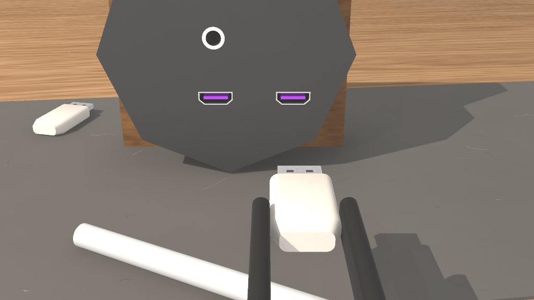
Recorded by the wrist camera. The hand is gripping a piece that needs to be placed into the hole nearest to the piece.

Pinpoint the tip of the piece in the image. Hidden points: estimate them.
(298, 171)

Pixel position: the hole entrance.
(293, 98)

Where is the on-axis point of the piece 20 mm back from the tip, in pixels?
(302, 201)

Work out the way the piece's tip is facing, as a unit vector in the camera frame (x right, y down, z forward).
[0.00, -0.40, 0.92]

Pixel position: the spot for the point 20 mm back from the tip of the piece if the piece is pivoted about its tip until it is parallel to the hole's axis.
(302, 201)

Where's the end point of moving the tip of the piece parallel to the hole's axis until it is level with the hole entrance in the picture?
(289, 94)

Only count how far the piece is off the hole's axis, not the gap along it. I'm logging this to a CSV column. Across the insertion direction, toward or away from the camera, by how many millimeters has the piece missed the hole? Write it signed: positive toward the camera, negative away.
2.2
